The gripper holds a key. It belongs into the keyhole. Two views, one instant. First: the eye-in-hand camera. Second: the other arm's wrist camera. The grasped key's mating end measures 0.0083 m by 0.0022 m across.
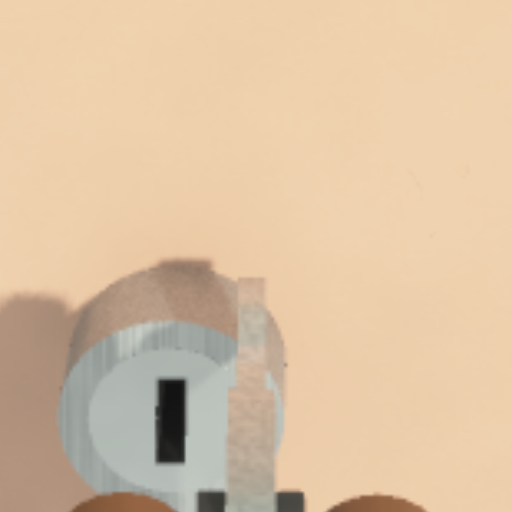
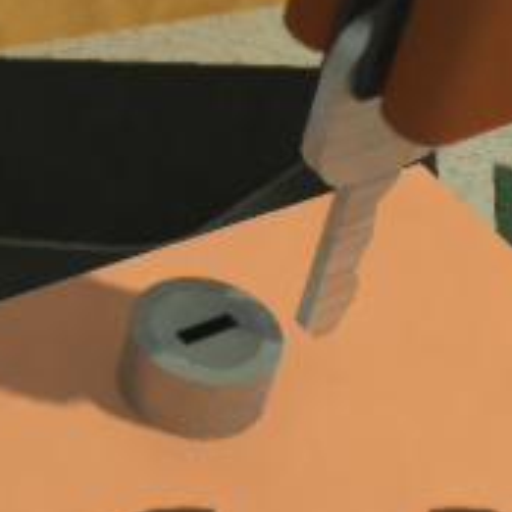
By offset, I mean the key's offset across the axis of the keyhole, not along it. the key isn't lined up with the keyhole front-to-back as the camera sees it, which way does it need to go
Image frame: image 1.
back, away from the camera
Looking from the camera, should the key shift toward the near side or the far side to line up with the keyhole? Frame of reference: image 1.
Far side
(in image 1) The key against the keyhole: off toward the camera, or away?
toward the camera
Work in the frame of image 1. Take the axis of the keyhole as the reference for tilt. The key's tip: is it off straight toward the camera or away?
Toward, by 2.1°.
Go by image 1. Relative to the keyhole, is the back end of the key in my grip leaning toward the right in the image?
Yes
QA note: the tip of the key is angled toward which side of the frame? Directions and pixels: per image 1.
Left
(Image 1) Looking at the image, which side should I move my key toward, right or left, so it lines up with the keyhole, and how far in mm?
Left, 5.9 mm
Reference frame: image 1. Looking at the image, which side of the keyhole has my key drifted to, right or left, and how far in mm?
Right, 5.9 mm
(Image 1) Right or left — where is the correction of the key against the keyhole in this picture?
Left
